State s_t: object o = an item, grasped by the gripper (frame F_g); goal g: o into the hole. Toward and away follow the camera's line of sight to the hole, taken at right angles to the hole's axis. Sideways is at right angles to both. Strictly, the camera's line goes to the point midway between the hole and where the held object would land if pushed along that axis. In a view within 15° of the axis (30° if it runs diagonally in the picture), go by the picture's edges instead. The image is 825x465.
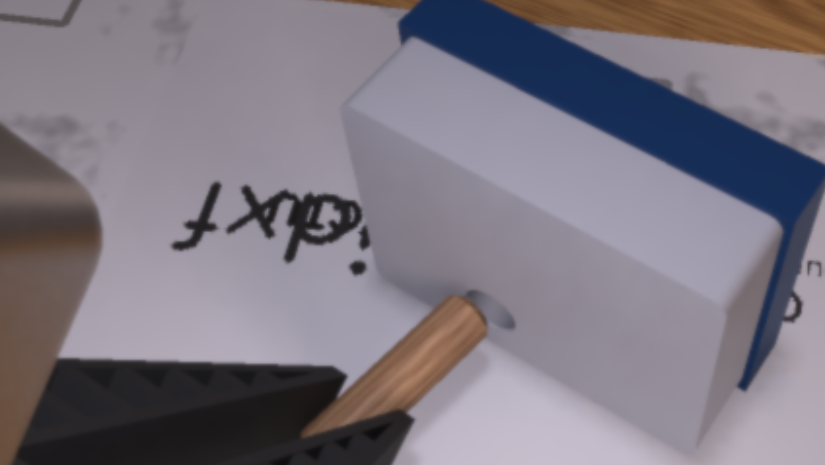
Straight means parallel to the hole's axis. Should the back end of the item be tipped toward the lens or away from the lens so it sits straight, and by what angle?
Toward the lens, 4°

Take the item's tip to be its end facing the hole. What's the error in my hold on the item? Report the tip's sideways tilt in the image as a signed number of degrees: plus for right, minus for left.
7°

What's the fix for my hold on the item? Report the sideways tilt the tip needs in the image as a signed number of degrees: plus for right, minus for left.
-7°

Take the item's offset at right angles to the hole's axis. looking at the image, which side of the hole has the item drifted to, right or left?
left

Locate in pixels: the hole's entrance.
(490, 311)

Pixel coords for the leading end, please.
(472, 310)

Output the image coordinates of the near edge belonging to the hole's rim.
(497, 302)

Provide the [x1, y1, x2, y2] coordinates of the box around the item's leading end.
[458, 295, 487, 325]

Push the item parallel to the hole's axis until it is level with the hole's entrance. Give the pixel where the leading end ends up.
(478, 304)

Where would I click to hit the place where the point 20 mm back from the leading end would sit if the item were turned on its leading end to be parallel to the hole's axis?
(424, 370)
